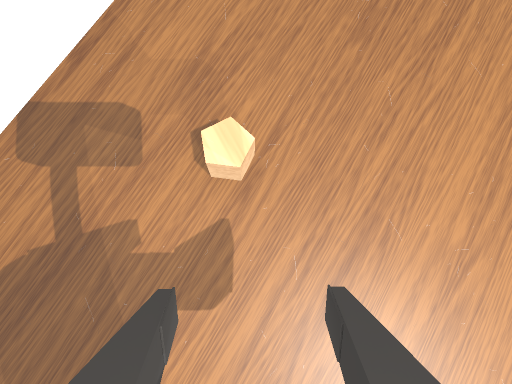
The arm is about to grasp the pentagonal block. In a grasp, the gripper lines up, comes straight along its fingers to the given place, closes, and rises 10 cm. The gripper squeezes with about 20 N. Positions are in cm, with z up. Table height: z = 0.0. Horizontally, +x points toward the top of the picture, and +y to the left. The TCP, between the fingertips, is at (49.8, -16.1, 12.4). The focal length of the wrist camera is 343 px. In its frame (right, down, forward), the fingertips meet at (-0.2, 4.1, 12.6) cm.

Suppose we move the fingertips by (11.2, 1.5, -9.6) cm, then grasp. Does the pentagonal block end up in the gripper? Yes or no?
Yes
